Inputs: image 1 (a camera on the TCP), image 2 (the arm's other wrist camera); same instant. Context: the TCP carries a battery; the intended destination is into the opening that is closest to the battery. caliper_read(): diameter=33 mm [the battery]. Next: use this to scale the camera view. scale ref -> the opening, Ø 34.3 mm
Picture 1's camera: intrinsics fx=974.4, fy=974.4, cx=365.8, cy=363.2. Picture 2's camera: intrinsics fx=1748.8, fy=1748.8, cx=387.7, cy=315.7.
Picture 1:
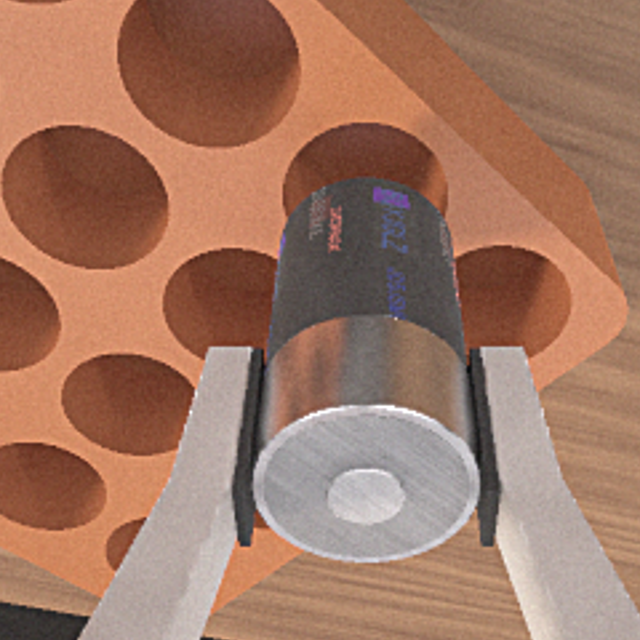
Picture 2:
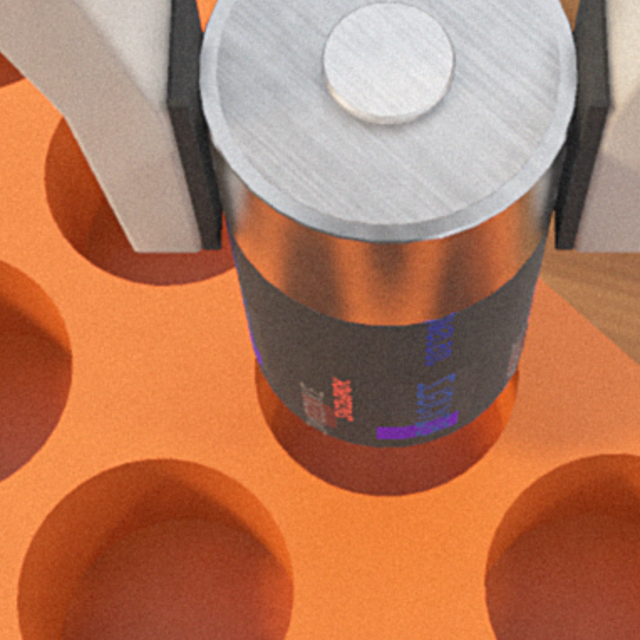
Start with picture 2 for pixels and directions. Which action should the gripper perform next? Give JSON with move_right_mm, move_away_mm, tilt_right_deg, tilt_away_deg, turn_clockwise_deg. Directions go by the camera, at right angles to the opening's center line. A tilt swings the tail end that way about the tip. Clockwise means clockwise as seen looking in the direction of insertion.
{"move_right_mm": -0.2, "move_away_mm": 0.1, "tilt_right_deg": 0, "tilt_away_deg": 0, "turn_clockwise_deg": 0}
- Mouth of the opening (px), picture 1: (365, 198)
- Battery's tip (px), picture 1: (366, 253)
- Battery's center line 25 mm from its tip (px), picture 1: (366, 334)
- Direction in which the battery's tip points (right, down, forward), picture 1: [0.00, -0.65, 0.76]
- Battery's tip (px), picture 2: (388, 315)
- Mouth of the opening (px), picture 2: (386, 368)
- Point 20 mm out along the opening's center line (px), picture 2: (386, 313)
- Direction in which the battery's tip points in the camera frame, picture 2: [0.00, 0.35, 0.94]
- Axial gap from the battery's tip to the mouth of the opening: 19.8 mm
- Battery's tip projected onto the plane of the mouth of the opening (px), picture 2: (388, 369)
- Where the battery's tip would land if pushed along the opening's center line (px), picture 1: (366, 199)
